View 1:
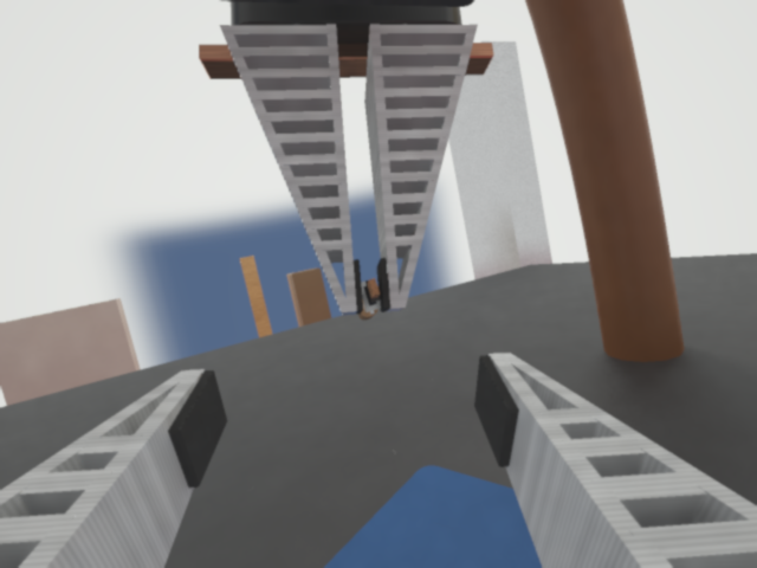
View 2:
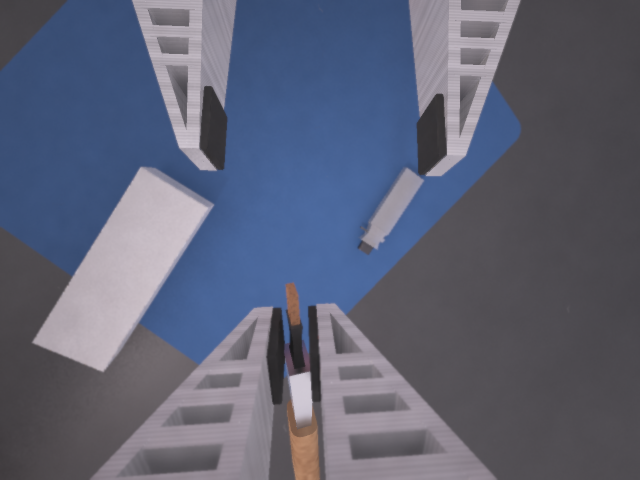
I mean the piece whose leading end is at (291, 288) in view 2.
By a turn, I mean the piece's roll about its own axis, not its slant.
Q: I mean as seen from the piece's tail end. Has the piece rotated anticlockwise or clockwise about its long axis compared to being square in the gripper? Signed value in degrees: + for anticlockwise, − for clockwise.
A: -12
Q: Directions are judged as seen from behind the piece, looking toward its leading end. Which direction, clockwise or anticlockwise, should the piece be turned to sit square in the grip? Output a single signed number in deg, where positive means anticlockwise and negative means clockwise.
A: 12
